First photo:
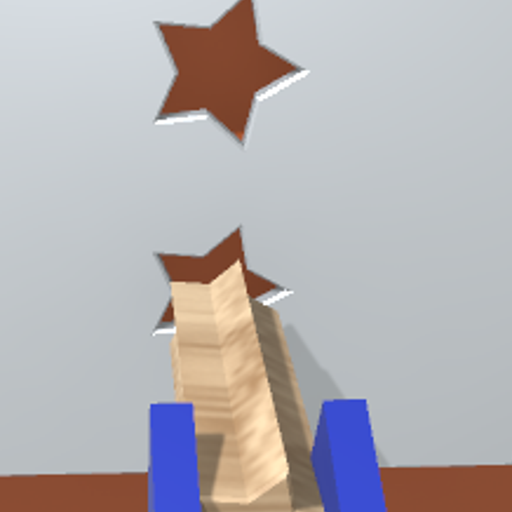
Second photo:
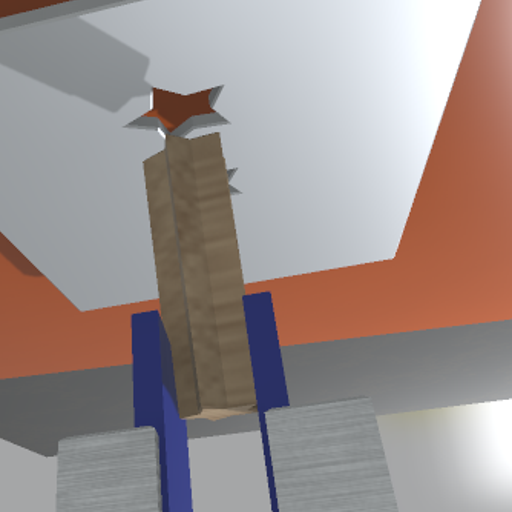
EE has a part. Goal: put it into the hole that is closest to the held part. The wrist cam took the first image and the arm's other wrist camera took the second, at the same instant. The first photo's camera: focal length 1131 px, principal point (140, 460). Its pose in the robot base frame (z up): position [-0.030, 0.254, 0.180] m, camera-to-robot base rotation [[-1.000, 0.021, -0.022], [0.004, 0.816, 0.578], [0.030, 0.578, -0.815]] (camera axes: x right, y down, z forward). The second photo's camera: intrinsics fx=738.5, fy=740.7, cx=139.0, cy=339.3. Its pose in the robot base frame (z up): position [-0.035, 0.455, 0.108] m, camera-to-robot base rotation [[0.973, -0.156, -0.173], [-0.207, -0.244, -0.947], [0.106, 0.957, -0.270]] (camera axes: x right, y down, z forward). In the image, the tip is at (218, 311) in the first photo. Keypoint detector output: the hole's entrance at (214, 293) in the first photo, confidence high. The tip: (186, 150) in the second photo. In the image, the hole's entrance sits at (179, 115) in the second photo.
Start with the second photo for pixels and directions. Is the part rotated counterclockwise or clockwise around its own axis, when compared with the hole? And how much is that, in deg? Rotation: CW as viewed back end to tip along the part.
0.0°
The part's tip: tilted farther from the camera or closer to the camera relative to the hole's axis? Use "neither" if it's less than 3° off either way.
neither
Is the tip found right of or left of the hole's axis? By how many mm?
0.2 mm right
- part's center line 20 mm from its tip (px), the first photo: (231, 384)
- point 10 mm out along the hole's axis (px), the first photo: (220, 325)
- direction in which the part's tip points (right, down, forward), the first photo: [-0.03, -0.58, 0.82]
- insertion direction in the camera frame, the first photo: [-0.03, -0.58, 0.82]
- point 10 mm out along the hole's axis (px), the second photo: (186, 162)
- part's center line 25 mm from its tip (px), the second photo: (203, 275)
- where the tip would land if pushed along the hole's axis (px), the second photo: (181, 117)
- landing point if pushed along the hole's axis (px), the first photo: (213, 287)
